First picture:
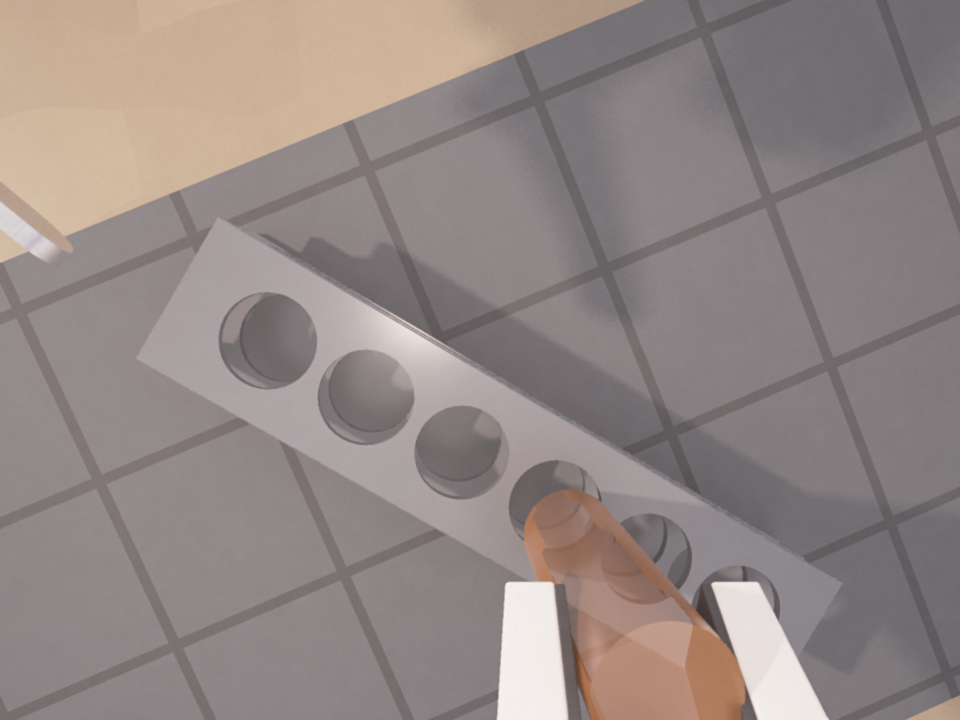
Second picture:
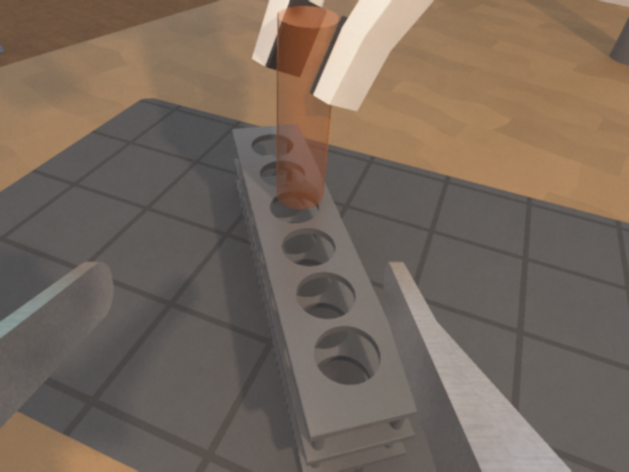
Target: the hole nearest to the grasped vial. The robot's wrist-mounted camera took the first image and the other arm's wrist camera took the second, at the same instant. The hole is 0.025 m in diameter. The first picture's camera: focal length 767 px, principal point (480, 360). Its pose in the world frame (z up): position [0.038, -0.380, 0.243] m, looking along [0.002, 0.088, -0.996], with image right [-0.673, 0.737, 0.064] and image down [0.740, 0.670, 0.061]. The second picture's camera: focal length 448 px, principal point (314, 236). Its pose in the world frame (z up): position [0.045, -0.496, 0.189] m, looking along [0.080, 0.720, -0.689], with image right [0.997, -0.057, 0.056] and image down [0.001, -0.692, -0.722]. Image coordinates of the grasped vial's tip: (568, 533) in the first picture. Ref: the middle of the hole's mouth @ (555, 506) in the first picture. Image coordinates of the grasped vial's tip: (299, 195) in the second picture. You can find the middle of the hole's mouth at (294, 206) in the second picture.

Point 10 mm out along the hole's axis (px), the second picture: (295, 191)

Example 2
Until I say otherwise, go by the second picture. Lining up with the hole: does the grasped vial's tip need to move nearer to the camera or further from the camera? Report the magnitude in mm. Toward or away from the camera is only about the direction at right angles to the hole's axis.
7.1 mm nearer

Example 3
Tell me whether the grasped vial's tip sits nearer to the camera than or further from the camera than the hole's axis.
Further
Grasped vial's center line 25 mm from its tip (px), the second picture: (301, 154)
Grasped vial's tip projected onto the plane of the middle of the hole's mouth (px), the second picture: (299, 198)

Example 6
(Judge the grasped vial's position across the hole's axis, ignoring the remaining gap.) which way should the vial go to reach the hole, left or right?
left

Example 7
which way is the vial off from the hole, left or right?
right
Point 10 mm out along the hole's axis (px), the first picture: (561, 516)
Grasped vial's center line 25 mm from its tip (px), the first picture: (586, 564)
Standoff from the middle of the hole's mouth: 1.7 mm
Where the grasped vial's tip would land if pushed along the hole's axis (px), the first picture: (567, 531)
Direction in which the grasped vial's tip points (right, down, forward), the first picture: [-0.06, -0.06, 1.00]
